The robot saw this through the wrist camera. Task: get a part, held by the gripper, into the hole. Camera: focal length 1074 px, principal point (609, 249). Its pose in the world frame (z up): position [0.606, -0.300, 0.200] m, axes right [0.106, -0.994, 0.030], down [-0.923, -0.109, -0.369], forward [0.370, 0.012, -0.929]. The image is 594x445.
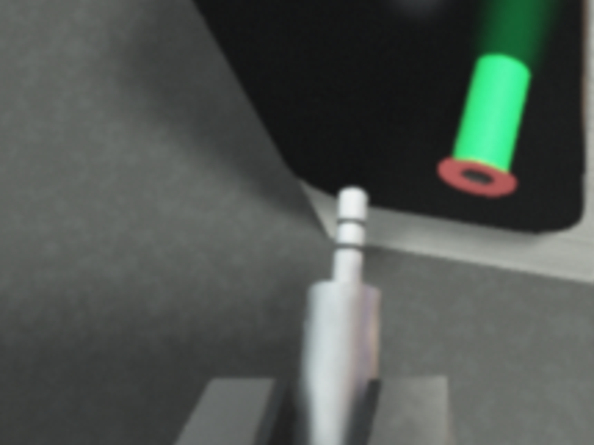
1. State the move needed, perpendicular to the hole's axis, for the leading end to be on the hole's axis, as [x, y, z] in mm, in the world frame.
[-1.1, -17.2, 10.6]
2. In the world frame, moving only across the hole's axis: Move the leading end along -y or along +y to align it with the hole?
-y
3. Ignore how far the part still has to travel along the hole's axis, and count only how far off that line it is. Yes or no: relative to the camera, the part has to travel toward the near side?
Yes
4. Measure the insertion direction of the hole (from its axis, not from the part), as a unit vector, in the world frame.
[1.00, -0.06, 0.00]
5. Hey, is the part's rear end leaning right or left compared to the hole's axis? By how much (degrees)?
Right, 10°
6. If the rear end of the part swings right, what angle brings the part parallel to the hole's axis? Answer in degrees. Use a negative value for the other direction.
-10
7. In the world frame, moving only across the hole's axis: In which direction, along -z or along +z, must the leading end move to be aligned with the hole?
+z
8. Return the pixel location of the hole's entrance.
(477, 176)
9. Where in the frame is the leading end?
(353, 192)
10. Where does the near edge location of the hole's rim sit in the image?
(479, 170)
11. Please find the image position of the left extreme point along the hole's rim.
(460, 172)
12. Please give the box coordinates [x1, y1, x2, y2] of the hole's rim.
[459, 168, 494, 184]
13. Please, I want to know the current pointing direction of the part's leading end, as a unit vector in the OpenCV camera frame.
[-0.01, -0.93, 0.37]
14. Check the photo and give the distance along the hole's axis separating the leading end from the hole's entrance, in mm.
0 mm
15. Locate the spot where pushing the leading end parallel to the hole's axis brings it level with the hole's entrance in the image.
(354, 189)
